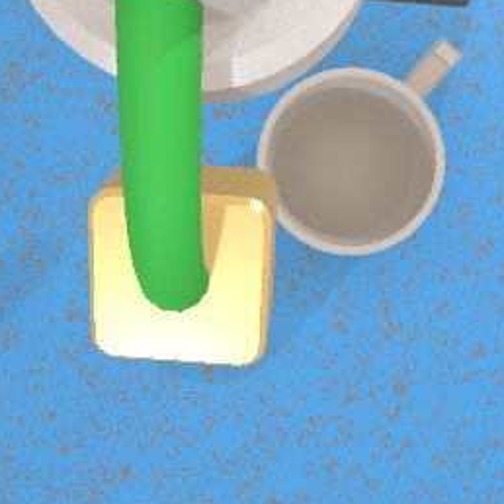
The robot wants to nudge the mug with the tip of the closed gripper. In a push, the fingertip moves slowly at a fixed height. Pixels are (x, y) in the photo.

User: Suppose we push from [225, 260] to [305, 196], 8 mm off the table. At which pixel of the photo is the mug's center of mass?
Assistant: [354, 155]

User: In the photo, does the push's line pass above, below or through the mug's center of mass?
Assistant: Through it

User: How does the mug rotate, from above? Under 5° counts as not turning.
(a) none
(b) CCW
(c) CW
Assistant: a
